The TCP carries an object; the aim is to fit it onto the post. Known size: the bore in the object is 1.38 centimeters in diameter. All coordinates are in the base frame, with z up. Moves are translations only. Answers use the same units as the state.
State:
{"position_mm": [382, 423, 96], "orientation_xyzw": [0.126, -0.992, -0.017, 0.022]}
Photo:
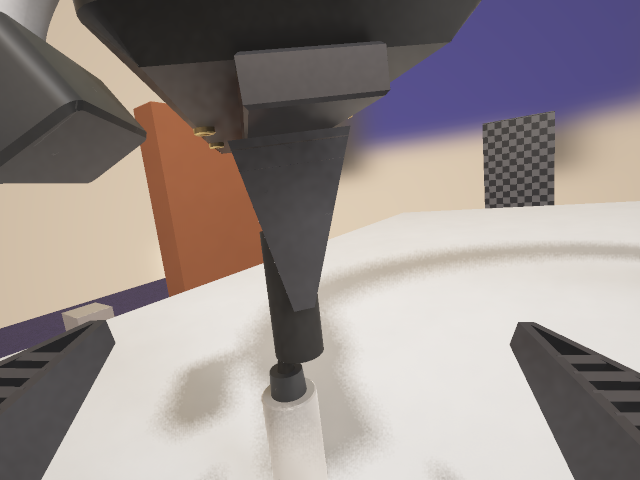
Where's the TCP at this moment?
[382, 423, 96]
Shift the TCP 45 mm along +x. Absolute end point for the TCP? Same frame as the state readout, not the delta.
[427, 423, 96]
